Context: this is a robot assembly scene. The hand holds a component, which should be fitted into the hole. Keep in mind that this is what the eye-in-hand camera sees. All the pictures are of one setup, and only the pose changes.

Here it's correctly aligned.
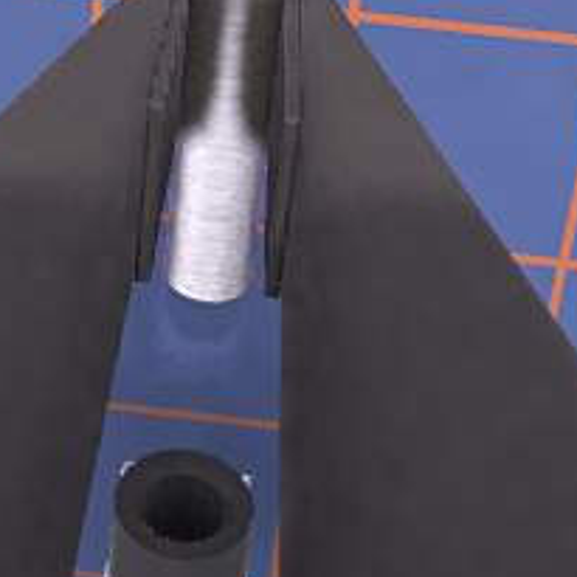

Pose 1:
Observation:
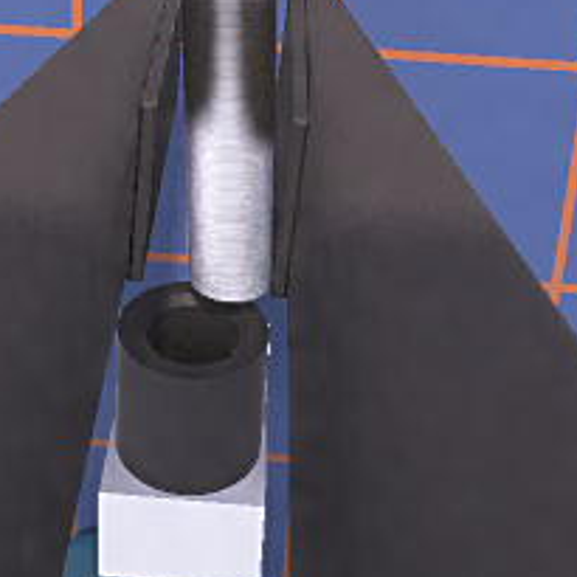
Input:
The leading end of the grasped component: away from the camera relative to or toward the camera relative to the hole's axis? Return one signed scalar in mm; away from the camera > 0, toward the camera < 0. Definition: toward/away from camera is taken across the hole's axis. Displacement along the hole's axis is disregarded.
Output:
1.8

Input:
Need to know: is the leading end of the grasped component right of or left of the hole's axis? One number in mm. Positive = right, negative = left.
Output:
4.0
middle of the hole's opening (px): x=193, y=327
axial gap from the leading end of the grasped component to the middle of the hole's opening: 4.3 mm

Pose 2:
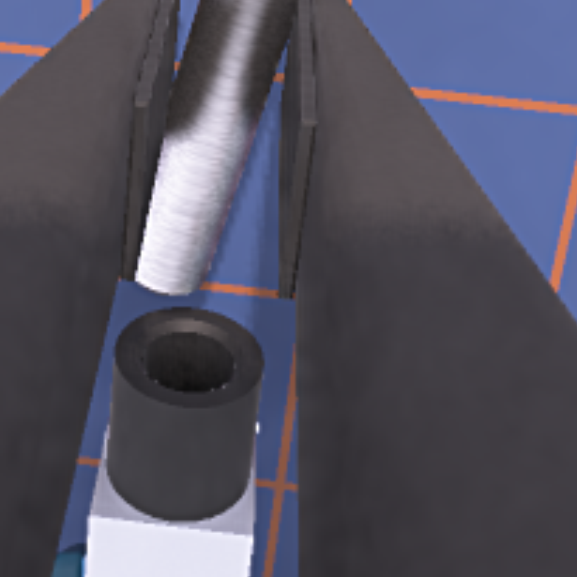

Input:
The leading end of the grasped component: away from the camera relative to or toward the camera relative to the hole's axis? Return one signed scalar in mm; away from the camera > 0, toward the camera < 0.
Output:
1.9

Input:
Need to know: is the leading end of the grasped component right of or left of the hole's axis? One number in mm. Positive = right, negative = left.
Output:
-3.9
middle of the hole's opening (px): x=189, y=354
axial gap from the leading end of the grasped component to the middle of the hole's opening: 8.2 mm
